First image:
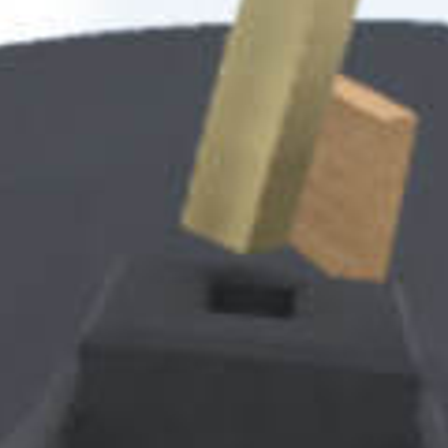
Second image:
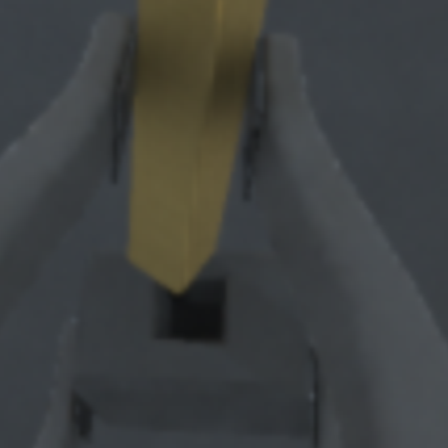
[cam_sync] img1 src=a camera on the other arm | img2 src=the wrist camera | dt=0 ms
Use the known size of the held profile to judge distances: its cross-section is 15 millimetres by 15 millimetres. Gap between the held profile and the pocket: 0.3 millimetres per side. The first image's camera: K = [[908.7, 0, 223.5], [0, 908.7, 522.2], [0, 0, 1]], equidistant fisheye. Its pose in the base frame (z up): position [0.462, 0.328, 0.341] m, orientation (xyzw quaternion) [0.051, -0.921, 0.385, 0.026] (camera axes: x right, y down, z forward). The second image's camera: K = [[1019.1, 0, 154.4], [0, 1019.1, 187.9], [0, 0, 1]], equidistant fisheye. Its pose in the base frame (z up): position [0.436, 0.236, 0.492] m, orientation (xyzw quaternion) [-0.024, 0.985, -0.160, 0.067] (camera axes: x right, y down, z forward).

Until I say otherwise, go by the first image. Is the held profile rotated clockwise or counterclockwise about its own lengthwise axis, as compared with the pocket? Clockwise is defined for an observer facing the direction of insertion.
Clockwise
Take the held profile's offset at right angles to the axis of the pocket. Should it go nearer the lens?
Yes
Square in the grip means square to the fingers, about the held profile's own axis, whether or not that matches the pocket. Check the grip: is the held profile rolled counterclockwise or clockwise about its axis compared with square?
Clockwise
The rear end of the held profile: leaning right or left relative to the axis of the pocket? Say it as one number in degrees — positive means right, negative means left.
10
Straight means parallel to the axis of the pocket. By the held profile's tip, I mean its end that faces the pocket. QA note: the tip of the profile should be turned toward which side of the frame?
Right
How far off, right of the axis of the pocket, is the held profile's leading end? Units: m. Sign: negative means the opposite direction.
-0.0043
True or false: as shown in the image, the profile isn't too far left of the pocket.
False
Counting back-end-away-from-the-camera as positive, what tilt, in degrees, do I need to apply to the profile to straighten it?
-4 degrees
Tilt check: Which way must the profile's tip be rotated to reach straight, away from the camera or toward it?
The tip must be rotated 4° away from the camera.
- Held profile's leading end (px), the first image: (234, 235)
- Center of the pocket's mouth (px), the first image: (253, 294)
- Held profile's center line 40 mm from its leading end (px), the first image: (293, 25)
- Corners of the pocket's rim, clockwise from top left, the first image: (212, 274), (296, 282), (297, 317), (205, 308)
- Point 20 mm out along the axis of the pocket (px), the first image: (263, 187)
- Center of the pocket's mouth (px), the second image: (190, 306)
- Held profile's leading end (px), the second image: (171, 253)
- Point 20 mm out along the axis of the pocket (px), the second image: (180, 277)
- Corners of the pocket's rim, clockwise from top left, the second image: (160, 274), (226, 276), (222, 340), (155, 337)
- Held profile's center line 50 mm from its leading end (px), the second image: (186, 138)
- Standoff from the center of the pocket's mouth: 0.0070 m
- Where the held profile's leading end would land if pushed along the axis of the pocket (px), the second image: (175, 264)
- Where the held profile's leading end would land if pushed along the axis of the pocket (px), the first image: (231, 270)
